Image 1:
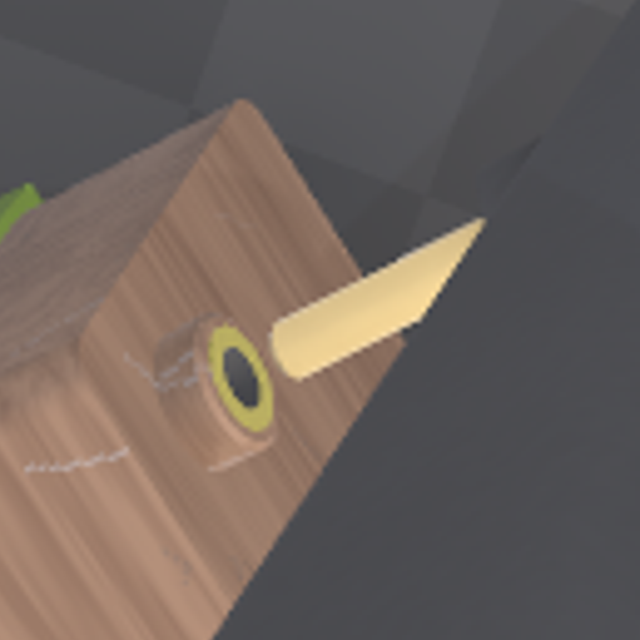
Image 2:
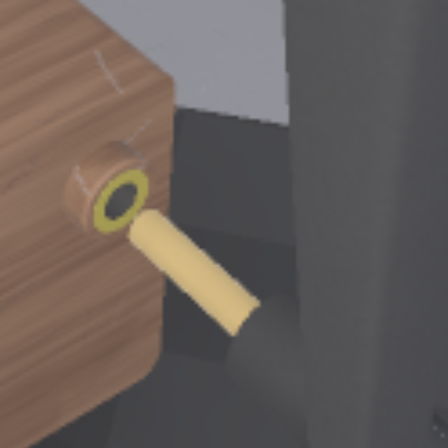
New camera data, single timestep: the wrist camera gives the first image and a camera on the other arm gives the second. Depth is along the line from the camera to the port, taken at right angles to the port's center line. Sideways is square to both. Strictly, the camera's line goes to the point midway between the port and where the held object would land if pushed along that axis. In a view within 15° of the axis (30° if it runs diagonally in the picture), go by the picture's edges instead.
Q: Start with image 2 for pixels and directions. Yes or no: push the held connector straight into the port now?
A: Yes. It's lined up and straight, so guide it straight in.
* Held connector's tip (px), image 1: (281, 354)
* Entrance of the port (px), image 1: (241, 378)
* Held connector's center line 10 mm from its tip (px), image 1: (411, 288)
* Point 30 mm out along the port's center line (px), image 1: (637, 177)
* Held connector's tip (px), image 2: (140, 222)
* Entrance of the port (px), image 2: (120, 201)
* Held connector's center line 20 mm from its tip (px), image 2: (280, 350)
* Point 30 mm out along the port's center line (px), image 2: (335, 395)
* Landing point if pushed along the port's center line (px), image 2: (120, 204)
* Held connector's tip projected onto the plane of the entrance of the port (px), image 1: (243, 373)
